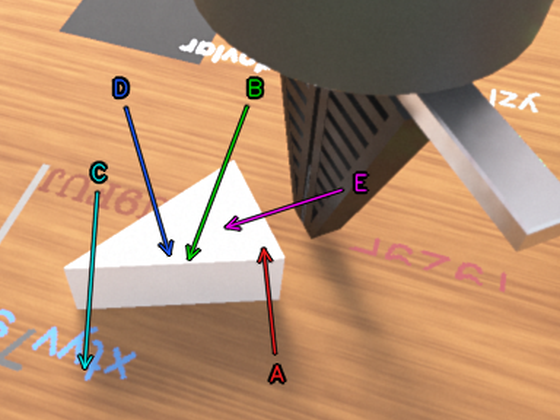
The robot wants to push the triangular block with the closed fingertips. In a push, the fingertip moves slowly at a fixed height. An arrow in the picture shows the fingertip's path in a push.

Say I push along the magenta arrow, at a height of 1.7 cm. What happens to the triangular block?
It slides along with almost no turn.

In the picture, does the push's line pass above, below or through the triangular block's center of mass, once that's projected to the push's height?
Through it

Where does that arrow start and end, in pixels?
From (341, 189) to (226, 226)
